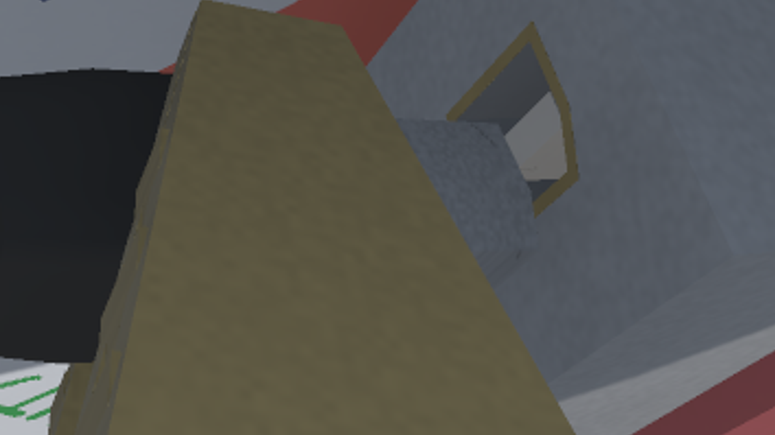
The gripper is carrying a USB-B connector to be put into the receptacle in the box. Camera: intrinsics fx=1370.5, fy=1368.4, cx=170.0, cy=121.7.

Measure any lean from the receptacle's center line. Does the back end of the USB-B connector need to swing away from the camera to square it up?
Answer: Yes
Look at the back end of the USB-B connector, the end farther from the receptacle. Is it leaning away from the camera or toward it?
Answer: Toward it
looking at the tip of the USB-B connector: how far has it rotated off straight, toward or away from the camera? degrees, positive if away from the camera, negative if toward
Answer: +6°
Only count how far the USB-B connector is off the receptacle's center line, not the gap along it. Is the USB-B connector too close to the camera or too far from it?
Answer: Too close
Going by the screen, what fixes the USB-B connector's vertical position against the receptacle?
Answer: Bring it higher
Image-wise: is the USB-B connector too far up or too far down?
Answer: Too far down
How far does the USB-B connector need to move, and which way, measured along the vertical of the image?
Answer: 4.5 mm toward the top
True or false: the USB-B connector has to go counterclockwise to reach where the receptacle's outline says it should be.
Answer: False.
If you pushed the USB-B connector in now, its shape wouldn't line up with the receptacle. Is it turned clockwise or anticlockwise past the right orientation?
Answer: It's turned anticlockwise past it.
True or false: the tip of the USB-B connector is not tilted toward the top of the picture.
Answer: True
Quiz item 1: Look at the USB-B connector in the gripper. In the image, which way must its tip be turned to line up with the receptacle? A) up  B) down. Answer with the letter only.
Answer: A
